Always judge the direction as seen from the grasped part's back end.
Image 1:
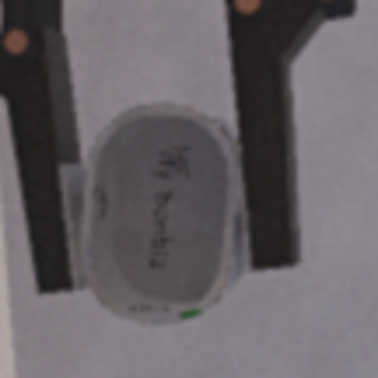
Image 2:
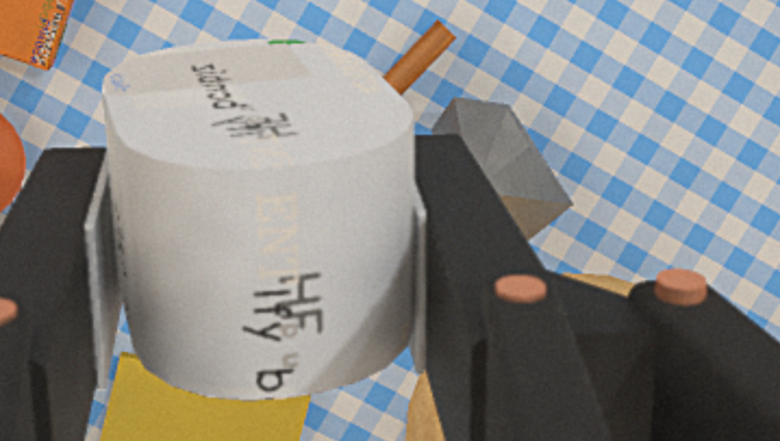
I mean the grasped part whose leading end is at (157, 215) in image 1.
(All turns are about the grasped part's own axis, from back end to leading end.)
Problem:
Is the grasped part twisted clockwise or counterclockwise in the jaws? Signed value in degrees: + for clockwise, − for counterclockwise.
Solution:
-11

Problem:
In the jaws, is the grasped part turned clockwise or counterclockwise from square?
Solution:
counterclockwise
